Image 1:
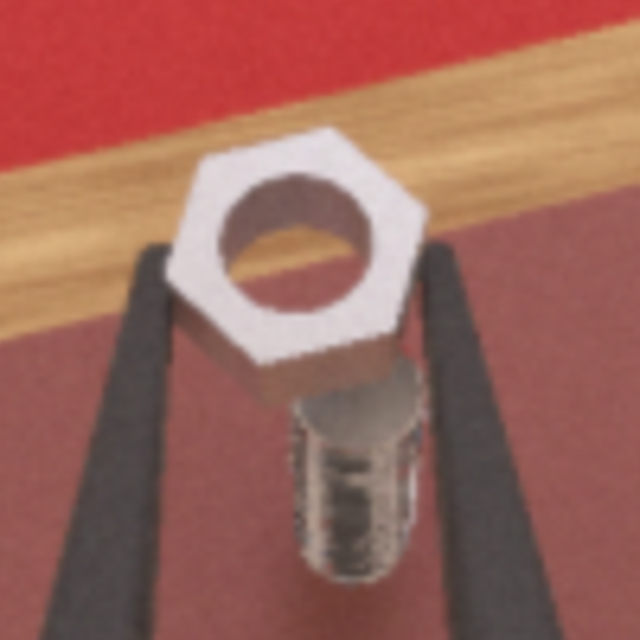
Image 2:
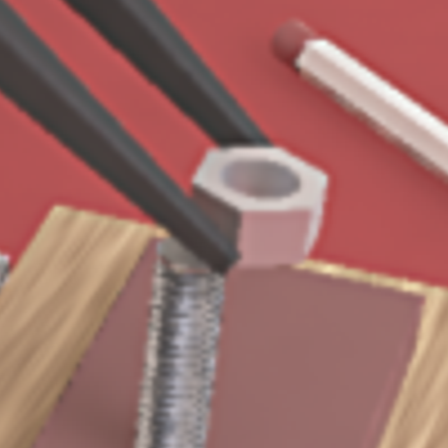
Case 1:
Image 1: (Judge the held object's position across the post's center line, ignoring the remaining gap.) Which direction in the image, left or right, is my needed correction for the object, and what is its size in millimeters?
Right, 4.3 mm

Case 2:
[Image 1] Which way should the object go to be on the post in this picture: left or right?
right

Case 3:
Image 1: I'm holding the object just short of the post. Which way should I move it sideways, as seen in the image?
Right.

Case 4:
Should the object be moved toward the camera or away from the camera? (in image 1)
toward the camera

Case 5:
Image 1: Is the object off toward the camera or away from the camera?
away from the camera

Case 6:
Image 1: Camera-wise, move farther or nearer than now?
Nearer
